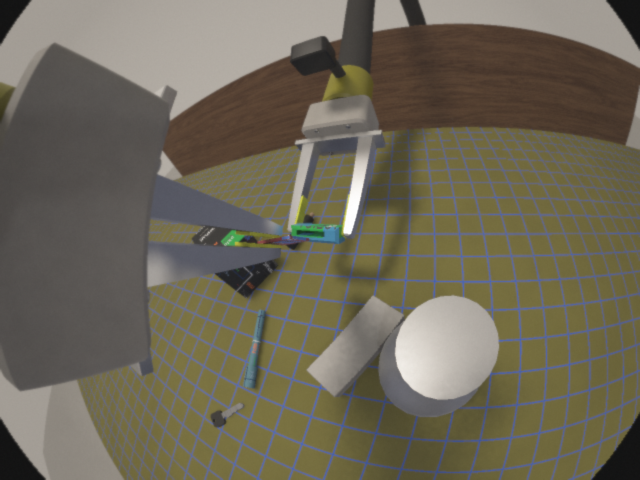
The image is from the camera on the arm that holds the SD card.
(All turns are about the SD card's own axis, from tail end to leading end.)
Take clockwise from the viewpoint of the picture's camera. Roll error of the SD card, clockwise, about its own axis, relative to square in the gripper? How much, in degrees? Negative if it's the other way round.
-13
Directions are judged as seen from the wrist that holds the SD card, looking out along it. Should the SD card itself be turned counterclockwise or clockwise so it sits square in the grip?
clockwise
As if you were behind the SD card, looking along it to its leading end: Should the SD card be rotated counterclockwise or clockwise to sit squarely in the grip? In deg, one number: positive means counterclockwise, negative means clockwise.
-13
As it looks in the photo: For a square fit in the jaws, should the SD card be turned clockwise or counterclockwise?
clockwise
